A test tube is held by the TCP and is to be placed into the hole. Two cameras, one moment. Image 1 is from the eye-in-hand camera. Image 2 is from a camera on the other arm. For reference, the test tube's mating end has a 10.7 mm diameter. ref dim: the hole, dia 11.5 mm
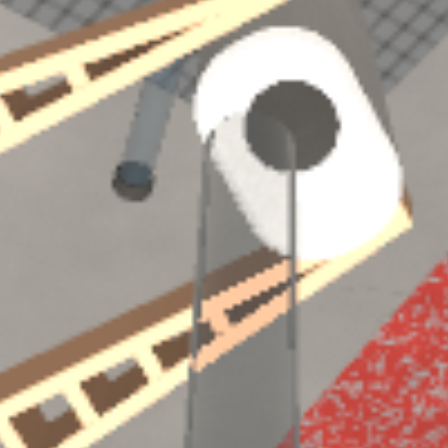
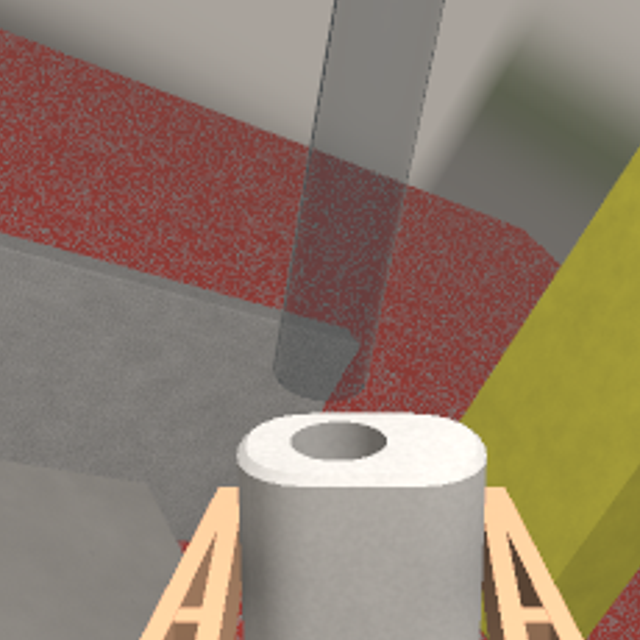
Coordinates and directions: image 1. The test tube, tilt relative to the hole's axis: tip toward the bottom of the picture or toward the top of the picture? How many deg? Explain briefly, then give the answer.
Tip at [249, 150]
50 mm back along its center line: [243, 391]
If it were straight, that would be at [249, 293]
The difference has a component of 102.2 px toward the bottom of the picture
At about 9.83 px/mm, that's 102.2 / 9.83 = 10.4 mm
Its tail end leans asin(10.4 / 50) = 12° that way, so its tip points toward the top of the picture
=> 12 degrees up
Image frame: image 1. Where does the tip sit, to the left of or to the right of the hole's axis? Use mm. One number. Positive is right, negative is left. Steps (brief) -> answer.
Tip at [249, 150], hole at [291, 127]
Gap along the axis ≈ 9.4 mm
Pushed straight in, it lands at [250, 129]
Its miss has a component of 41.8 px left
Scale that way ≈ 8.35 px/mm
Offset = 41.8 / 8.35 = 5.0 mm
=> -5.0
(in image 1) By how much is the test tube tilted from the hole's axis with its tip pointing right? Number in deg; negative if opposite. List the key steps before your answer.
Tip at [249, 150]
50 mm back along its center line: [243, 391]
If it were straight, that would be at [249, 293]
The difference has a component of 5.4 px left
At about 10.49 px/mm, that's 5.4 / 10.49 = 0.5 mm
Its tail end leans asin(0.5 / 50) = 1° that way, so its tip points right
=> 1
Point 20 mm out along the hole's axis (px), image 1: [294, 173]
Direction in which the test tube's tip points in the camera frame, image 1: [0.02, -0.58, 0.81]
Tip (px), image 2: [318, 380]
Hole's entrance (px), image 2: [338, 440]
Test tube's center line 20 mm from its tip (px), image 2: [349, 216]
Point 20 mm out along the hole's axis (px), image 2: [337, 278]
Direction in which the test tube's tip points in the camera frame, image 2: [-0.18, 0.88, 0.44]
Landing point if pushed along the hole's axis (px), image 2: [319, 456]
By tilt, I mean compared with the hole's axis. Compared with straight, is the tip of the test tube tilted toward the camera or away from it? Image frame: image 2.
The tip is tilted 7° away from the camera.
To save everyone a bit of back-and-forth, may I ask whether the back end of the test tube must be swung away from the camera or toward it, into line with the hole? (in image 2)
Away
